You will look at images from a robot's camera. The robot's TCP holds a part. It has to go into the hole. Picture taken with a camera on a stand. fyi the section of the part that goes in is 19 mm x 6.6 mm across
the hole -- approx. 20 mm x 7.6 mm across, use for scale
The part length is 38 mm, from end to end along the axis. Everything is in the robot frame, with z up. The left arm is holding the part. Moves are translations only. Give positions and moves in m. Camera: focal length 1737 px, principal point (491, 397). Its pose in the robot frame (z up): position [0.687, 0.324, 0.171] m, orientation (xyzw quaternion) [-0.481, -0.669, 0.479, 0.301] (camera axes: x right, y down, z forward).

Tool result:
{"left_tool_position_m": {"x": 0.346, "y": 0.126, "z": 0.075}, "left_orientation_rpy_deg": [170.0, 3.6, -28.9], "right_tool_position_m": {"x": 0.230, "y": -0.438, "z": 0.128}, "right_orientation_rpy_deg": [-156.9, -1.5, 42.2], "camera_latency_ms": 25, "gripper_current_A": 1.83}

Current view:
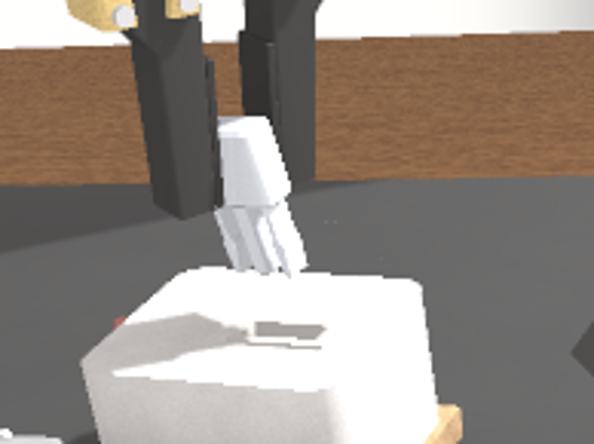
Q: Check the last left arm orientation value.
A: [170.0, 3.6, -28.9]
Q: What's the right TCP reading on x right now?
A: 0.230
